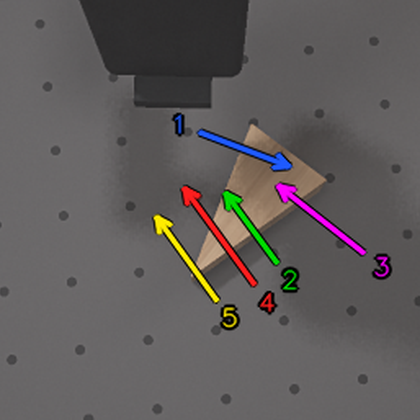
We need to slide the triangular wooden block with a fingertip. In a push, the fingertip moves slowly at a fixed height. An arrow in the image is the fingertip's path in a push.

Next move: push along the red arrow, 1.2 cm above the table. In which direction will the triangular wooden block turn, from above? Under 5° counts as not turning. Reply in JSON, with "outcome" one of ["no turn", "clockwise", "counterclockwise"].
{"outcome": "clockwise"}
